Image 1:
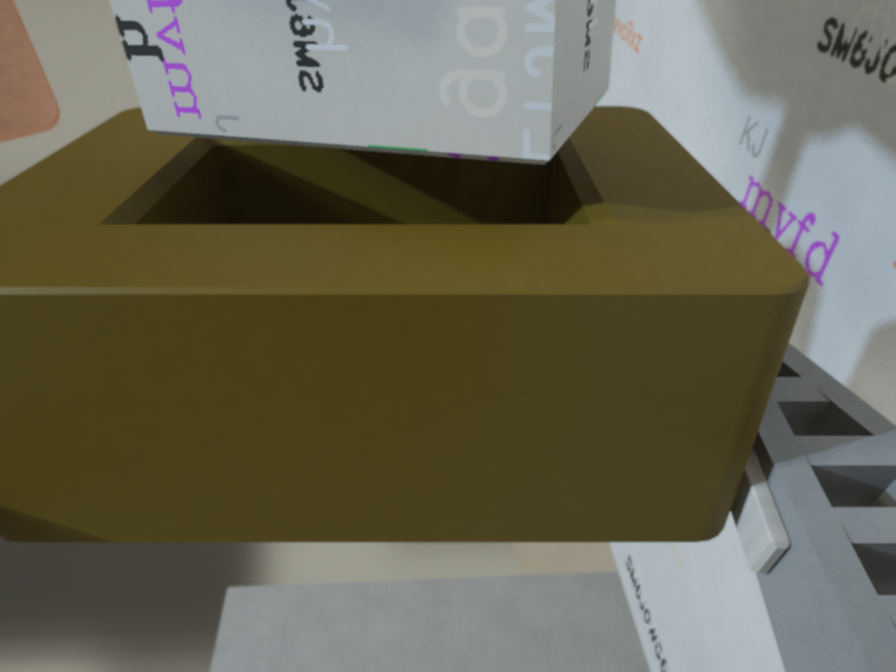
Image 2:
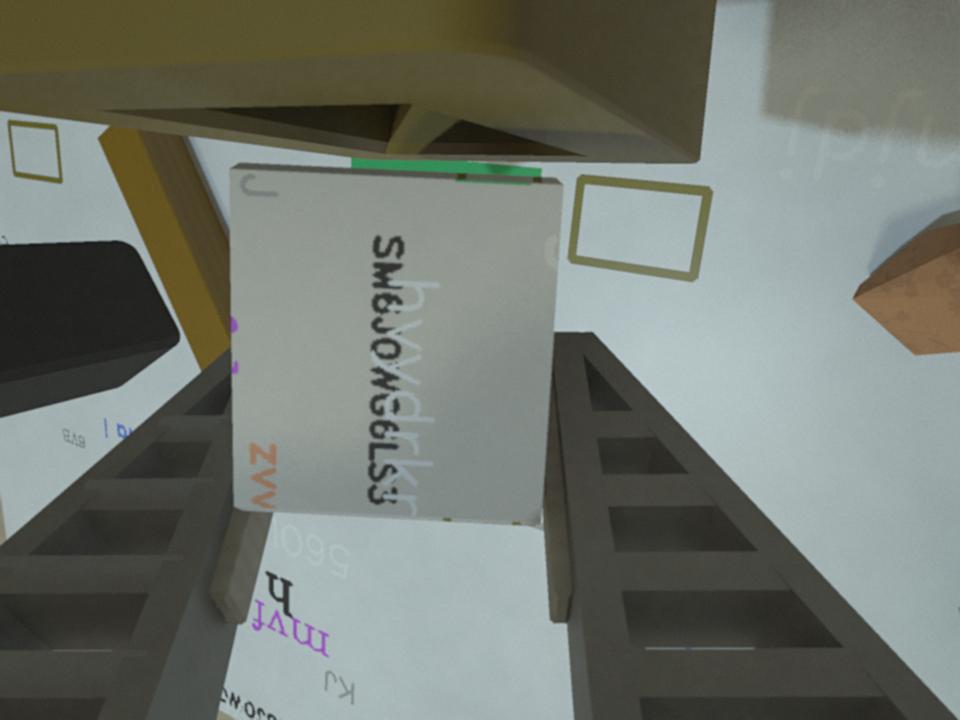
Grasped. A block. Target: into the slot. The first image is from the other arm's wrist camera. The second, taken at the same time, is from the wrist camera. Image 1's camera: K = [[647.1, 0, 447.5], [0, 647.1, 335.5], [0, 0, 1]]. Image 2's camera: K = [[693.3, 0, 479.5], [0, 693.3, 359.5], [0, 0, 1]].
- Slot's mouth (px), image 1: [373, 169]
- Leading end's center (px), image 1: [387, 114]
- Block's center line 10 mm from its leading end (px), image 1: [378, 17]
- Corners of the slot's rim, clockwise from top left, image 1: [121, 218], [211, 133], [555, 133], [596, 218]
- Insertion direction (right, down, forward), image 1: [0.00, 0.84, 0.55]
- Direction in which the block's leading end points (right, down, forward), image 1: [0.05, 0.84, 0.54]
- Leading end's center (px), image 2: [424, 188]
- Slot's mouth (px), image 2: [392, 137]
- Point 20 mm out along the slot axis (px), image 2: [390, 315]
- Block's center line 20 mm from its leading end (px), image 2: [418, 362]
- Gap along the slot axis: 5.3 mm
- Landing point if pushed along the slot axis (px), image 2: [425, 139]
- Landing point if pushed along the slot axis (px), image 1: [390, 160]

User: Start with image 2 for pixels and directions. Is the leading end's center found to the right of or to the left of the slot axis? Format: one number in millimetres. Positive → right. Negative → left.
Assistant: 3.6

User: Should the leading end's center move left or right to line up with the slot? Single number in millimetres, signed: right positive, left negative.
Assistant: -3.6

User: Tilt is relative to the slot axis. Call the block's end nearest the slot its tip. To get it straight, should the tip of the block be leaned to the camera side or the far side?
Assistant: Lean it 2.6° to the camera side.

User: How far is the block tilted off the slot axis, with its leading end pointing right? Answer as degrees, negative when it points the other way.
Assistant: 0.8

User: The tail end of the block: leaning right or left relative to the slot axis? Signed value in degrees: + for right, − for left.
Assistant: -0.8

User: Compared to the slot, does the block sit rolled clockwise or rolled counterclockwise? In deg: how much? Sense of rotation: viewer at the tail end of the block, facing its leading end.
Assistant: 22.1° clockwise
